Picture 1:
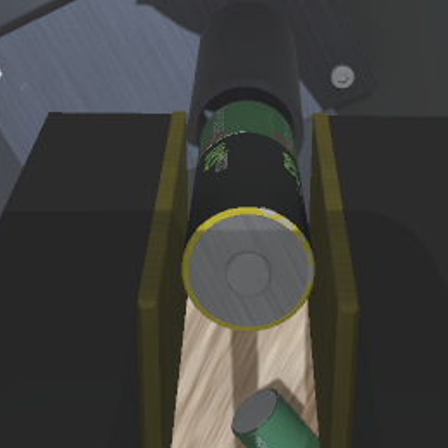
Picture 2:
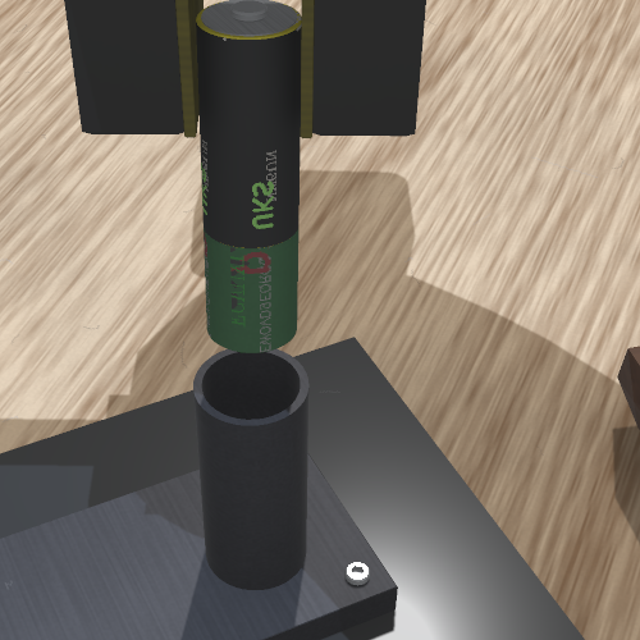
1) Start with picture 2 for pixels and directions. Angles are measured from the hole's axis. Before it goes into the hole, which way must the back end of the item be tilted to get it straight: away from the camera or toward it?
The back end must be tilted 8.2° toward the camera.

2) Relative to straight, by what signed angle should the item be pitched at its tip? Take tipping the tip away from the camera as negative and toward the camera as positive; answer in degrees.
-8.2°

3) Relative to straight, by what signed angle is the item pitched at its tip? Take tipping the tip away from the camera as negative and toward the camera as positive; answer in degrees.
+8.2°

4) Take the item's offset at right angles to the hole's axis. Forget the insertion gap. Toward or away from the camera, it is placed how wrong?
Too far away from the camera

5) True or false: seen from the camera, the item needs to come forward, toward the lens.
True

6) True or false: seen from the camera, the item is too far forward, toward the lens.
False
